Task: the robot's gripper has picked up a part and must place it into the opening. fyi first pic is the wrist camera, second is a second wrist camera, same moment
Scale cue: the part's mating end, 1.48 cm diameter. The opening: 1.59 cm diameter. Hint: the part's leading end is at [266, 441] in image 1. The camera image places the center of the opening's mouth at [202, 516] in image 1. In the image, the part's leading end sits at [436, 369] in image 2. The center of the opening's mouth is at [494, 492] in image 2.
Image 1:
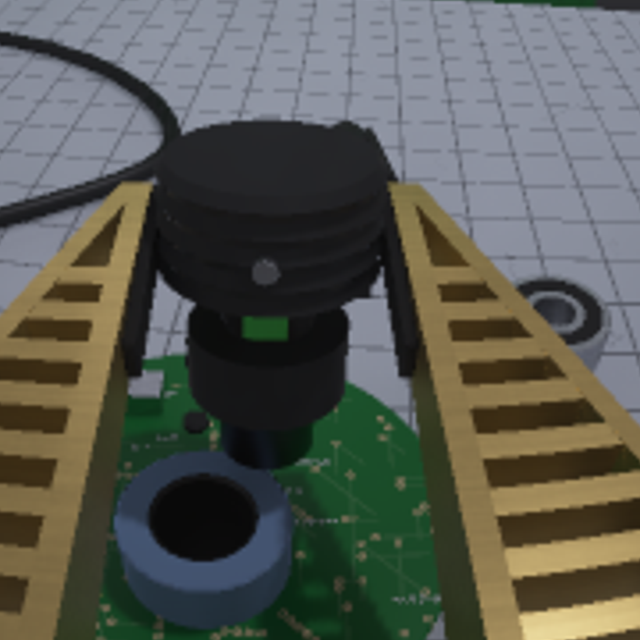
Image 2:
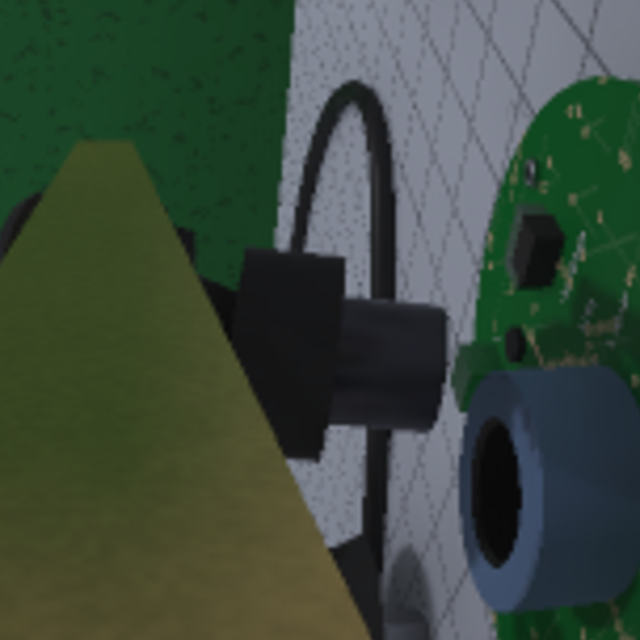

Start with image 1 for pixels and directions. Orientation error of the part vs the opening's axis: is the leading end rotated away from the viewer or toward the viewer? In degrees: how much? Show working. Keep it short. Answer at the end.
If it were straight, the part would be seen about 39° from end-on
It's seen about 49° from end-on
Its back end leans 49 - 39 = 10° away from the viewer, so its leading end points toward the viewer
Answer: Toward, 10°

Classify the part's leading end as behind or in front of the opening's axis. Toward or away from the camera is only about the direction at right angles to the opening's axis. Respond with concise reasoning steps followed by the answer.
Image 1: leading end at [266, 441], opening at [202, 516]
Image 2: leading end at [436, 369], opening at [494, 492]
Let g be the gap along the axis, d the offset away from image 1's camera, and s the offset to the right in image 1
s ≈ 10.6 mm
In image 1 it looks 11.3 mm out along the axis: 0.56 g + 0.83 d - 0.06 s = 11.3
In image 2 it looks 6.0 mm out along the axis: 0.94 g + 0.24 d - 0.24 s = 6.0
Solving: g = 6.5 mm, d = 10.0 mm
Answer: Behind

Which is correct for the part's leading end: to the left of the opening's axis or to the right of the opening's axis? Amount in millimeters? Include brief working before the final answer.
Leading end at [266, 441], opening at [202, 516]
Gap along the axis ≈ 6.5 mm
Pushed straight in, it lands at [266, 465]
Its miss has a component of 65.8 px to the right
Scale that way ≈ 6.22 px/mm
Offset = 65.8 / 6.22 = 10.6 mm
Answer: Right, 10.6 mm
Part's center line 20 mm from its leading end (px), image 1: [268, 340]
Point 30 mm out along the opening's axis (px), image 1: [191, 392]
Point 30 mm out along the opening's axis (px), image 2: [233, 504]
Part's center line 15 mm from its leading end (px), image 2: [308, 356]
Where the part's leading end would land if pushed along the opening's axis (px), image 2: [489, 367]
